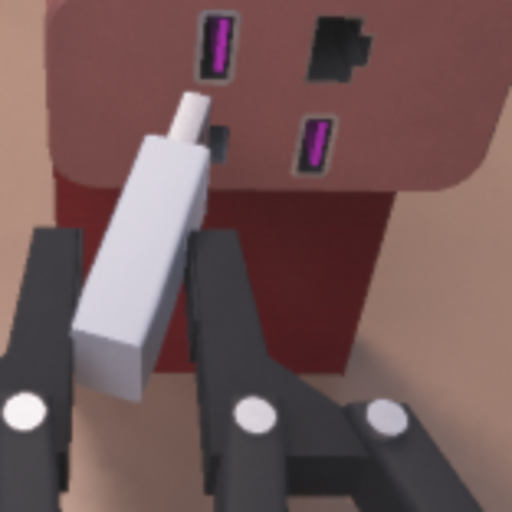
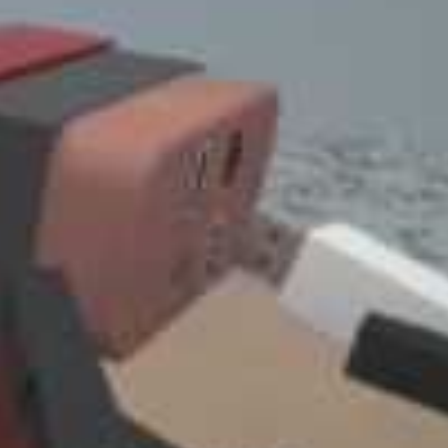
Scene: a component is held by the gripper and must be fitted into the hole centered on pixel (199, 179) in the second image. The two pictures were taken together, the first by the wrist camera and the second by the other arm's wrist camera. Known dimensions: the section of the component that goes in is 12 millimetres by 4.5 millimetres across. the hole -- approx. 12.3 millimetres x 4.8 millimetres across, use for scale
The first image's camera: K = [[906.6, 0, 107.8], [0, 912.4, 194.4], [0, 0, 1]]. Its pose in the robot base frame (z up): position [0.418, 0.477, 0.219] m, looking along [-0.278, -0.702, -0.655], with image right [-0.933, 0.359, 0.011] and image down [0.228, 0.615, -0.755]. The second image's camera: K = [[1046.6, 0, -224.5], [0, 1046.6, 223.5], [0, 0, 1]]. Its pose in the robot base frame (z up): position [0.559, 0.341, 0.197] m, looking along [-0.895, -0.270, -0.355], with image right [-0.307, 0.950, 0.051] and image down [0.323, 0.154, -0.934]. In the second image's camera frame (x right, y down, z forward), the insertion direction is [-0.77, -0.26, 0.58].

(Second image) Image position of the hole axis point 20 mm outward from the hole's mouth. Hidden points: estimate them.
[311, 206]
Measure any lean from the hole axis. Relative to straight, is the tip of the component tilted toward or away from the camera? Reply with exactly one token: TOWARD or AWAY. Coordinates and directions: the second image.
AWAY
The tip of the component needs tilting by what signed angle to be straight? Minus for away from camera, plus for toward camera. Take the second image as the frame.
+14°
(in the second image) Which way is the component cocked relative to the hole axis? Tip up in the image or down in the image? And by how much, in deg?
Up, 15 deg
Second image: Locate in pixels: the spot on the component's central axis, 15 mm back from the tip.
[322, 273]
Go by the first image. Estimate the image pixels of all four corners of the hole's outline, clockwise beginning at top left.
[205, 15], [234, 15], [227, 79], [199, 79]
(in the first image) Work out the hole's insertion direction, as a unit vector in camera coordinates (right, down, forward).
[0.01, -0.66, 0.76]
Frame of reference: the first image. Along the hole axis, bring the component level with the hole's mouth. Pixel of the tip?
[192, 80]
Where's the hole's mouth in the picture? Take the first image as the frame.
[216, 48]
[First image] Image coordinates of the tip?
[196, 120]
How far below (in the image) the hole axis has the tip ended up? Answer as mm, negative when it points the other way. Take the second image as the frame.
+7.1
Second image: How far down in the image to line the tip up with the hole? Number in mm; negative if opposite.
-7.1
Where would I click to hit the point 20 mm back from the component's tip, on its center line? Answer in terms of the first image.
[162, 214]
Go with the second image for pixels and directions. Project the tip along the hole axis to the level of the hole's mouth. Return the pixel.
[186, 215]
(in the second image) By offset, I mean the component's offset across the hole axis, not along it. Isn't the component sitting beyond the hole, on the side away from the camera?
No
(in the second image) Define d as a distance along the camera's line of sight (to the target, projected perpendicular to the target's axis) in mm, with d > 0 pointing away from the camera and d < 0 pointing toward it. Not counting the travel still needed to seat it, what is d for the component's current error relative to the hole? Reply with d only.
-1.6
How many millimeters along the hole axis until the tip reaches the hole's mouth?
11.6 mm
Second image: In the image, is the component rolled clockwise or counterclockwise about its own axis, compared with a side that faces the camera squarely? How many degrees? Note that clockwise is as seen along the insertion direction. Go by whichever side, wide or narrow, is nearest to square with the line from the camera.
Can't tell exactly from this view: somewhere between 2 deg clockwise and 30 deg counterclockwise. I'd look again from closer, or from another side.
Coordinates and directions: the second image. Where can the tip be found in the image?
[249, 231]
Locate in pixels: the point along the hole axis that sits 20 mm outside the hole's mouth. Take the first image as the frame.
[227, 120]
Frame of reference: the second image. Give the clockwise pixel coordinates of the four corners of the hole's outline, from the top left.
[201, 151], [209, 146], [197, 207], [188, 213]
